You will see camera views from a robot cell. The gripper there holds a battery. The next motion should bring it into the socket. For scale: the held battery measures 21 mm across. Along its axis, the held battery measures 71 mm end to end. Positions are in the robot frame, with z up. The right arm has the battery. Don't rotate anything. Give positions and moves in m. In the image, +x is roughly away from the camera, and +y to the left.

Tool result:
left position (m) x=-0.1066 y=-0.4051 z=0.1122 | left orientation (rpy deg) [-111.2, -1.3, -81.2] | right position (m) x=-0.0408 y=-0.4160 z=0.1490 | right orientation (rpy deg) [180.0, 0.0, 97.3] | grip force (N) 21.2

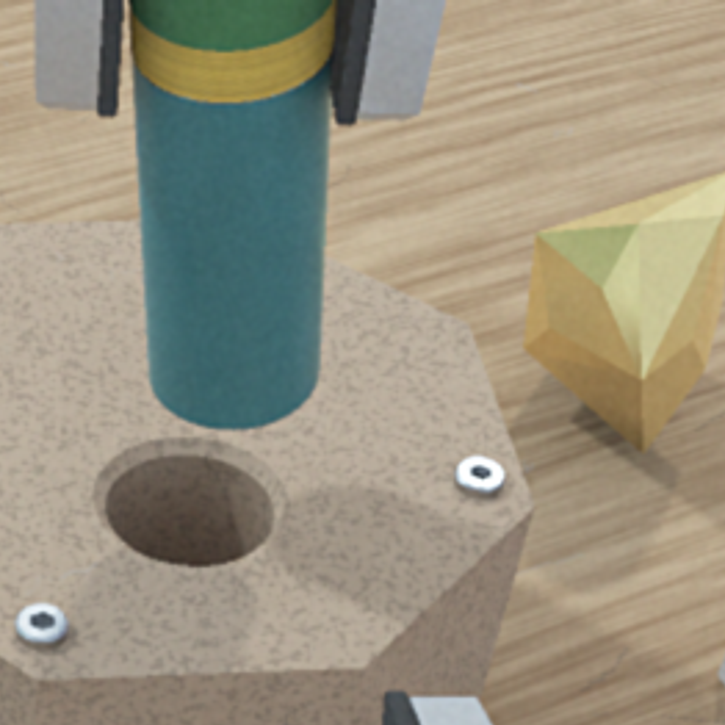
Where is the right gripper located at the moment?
x=-0.0408 y=-0.4160 z=0.1490
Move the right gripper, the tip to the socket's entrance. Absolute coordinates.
x=-0.0414 y=-0.4126 z=0.1284
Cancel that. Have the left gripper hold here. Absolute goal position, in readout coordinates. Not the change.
x=-0.1066 y=-0.4051 z=0.1122
